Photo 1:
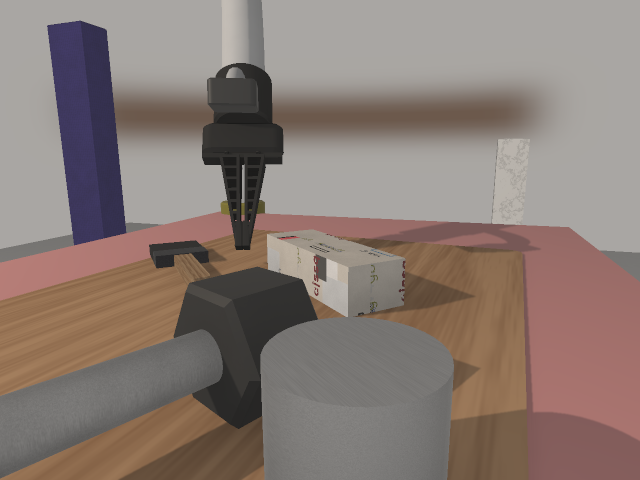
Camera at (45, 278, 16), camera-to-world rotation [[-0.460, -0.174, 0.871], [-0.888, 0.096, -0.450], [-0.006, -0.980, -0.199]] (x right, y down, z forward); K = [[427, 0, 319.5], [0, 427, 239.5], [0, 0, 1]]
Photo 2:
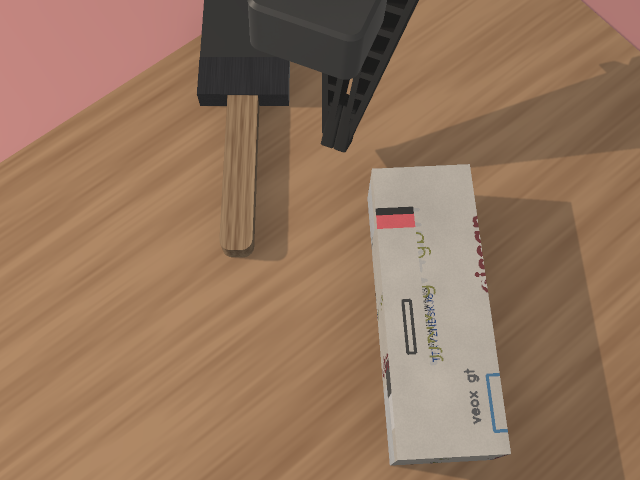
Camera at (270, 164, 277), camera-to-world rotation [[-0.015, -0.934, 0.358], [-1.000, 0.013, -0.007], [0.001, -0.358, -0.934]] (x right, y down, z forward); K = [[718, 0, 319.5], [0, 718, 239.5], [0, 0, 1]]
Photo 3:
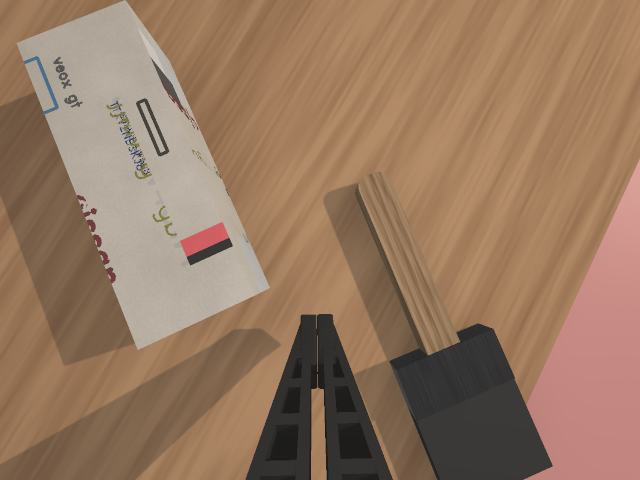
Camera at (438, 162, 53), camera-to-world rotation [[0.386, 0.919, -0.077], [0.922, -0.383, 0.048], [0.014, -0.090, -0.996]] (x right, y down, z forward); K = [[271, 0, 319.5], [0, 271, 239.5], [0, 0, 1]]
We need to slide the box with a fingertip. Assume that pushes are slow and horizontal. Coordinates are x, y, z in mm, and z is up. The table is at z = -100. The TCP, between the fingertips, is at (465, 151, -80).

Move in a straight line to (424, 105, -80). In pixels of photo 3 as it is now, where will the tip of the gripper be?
(195, 283)

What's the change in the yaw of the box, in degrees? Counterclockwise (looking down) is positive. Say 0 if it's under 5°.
-13
